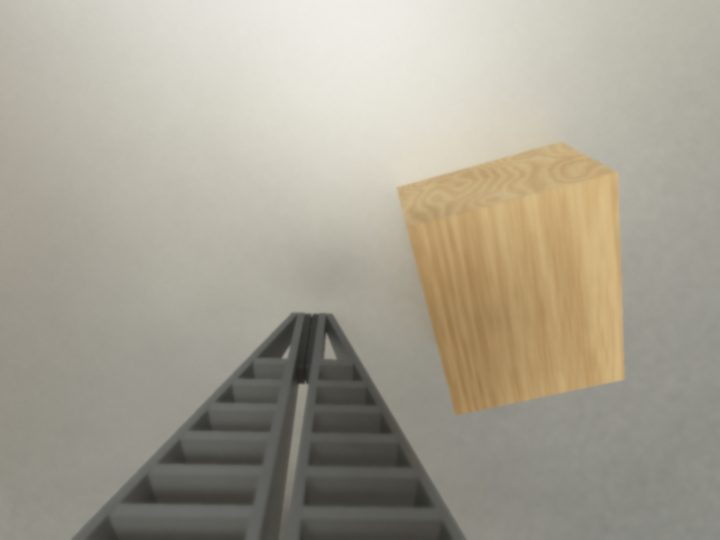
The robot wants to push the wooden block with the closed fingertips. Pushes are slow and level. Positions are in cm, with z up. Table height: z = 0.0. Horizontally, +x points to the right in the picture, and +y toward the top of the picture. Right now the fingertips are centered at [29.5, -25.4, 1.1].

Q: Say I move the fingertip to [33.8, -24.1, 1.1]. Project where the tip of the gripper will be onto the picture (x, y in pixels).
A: [480, 280]

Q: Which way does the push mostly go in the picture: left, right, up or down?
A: right

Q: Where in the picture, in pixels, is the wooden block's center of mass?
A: [507, 280]

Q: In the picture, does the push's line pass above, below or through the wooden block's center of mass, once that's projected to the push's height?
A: Through it

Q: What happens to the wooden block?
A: It slides along with almost no turn.
